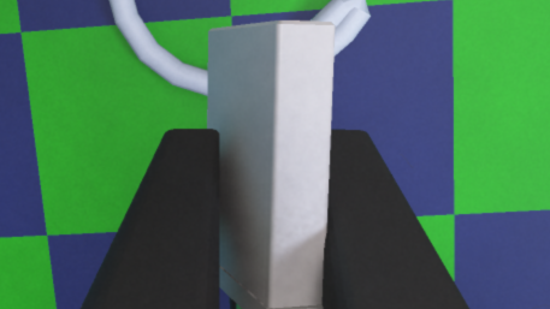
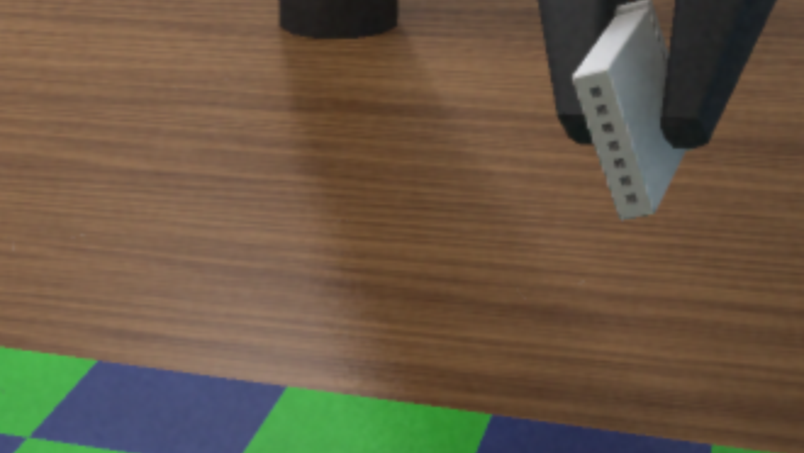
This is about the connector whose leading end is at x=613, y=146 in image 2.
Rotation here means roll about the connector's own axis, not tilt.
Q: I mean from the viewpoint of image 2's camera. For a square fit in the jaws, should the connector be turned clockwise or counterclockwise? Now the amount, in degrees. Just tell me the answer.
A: Clockwise, 16 deg
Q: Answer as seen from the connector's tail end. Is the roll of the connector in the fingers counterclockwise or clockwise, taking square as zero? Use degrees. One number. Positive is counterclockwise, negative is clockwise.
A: -16
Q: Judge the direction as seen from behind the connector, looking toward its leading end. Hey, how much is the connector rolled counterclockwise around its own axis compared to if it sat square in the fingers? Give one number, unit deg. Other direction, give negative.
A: -16
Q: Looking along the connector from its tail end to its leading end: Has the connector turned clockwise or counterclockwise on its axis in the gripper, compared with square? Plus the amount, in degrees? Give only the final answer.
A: Clockwise, 16 deg
